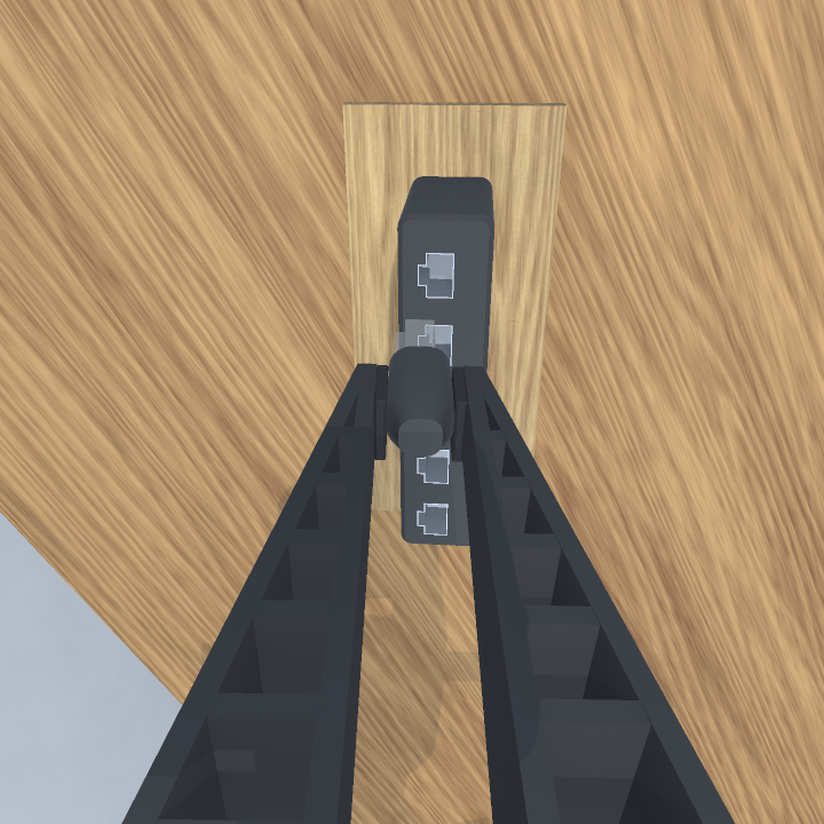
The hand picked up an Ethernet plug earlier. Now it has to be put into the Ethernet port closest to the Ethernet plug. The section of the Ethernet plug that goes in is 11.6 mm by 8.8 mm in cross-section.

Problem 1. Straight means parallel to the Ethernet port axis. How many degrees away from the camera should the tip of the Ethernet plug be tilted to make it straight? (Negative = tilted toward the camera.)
3°
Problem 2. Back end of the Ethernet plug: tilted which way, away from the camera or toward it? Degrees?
Away from the camera, 3°
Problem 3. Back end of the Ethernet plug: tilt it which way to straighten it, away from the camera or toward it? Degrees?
Toward the camera, 3°
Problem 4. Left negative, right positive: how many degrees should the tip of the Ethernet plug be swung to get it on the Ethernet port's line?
5°
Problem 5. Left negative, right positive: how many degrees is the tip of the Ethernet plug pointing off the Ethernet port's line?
-5°
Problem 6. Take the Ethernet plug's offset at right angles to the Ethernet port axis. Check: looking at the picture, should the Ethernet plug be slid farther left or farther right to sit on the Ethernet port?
Farther right
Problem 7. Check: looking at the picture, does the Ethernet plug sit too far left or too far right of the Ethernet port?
Too far left
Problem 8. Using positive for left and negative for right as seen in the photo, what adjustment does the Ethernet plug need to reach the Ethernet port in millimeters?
-2.6 mm
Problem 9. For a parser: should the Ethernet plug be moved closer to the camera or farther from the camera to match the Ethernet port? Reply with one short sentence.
It should be moved closer to the camera.
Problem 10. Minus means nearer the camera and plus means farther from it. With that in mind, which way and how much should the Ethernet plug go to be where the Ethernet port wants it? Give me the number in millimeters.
-4.2 mm
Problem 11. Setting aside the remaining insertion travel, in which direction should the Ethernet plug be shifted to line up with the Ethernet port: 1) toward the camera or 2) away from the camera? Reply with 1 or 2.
1
